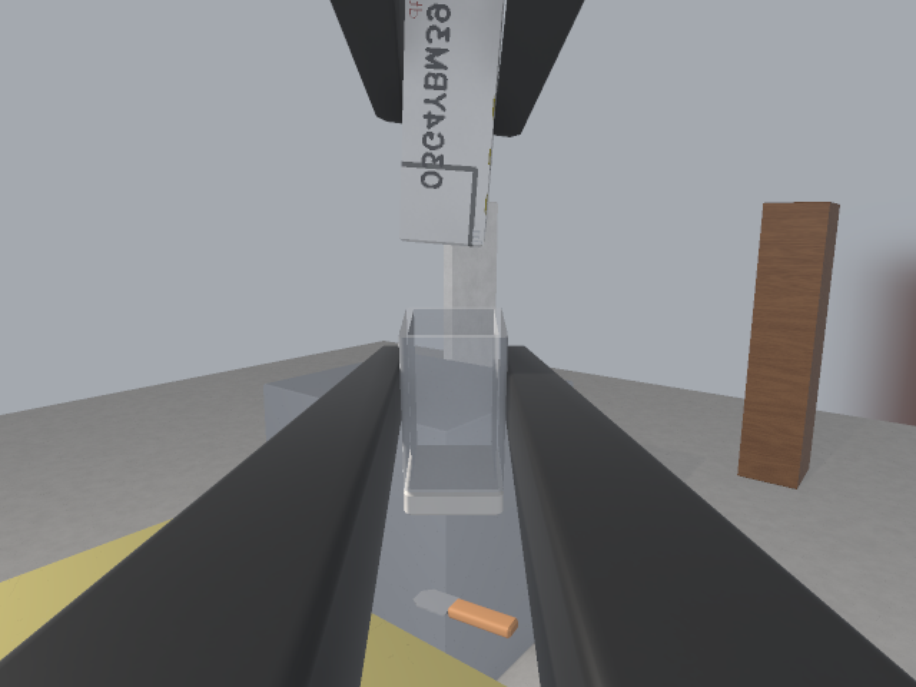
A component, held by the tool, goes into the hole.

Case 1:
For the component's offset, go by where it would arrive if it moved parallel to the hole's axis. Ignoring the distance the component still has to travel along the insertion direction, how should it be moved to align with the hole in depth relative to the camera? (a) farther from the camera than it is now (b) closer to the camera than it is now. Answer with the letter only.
b

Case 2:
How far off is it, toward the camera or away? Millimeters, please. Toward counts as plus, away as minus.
-3 mm

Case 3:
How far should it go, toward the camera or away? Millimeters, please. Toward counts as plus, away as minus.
+3 mm

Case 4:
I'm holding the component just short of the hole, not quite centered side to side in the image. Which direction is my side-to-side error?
Leftward.

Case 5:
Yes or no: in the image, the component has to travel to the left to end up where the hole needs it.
No

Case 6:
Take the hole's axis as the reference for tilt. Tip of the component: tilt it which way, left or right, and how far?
3° to the right

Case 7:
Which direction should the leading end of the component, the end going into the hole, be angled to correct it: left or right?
right

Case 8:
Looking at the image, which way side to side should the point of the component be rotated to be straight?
Right

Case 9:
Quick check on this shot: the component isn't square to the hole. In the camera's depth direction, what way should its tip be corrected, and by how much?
Toward the camera, 4°

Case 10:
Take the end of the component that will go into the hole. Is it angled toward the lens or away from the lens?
Away from the lens
